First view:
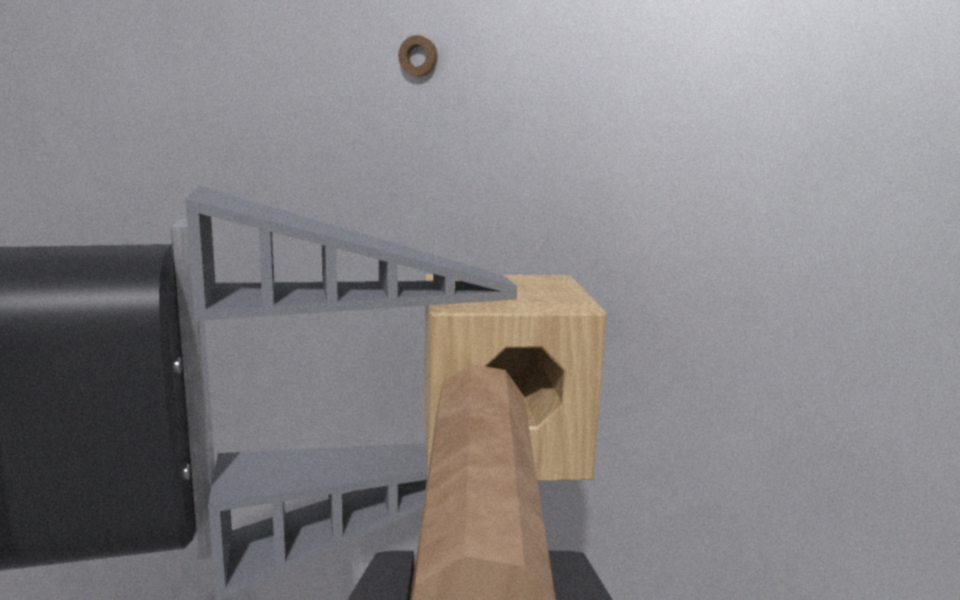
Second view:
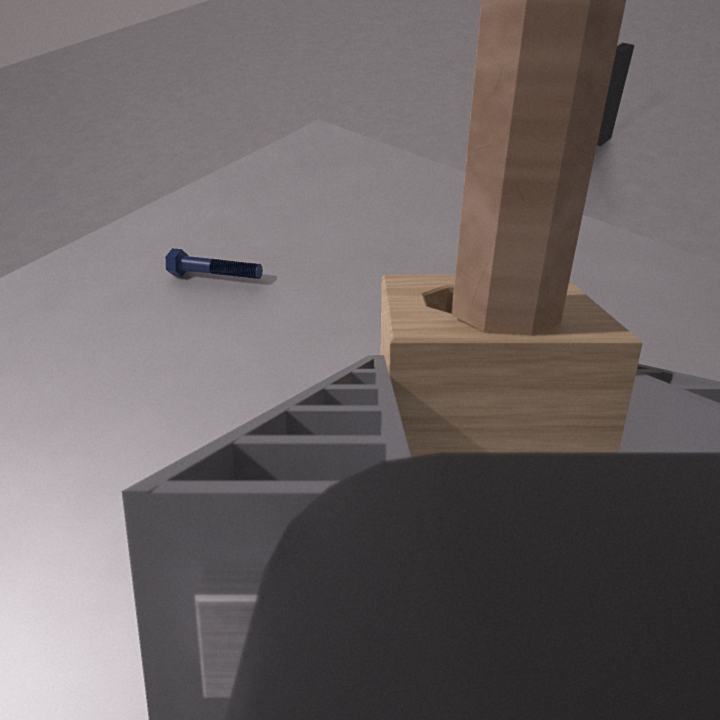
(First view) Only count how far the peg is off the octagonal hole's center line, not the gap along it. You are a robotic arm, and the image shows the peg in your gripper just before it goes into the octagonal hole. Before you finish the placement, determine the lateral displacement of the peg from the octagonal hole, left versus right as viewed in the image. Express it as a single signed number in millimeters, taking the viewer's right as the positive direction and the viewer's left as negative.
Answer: -14.6 mm
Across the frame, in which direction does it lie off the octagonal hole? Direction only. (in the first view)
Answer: left
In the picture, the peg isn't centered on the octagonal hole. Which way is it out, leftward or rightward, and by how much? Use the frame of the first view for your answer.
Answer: Leftward, 14.6 mm
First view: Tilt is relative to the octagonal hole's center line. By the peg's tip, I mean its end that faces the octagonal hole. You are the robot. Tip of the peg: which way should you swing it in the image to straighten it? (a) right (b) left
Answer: b
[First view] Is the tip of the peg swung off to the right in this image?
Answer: Yes.
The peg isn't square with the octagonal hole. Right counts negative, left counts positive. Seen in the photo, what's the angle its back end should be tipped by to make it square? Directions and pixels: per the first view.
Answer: -5°
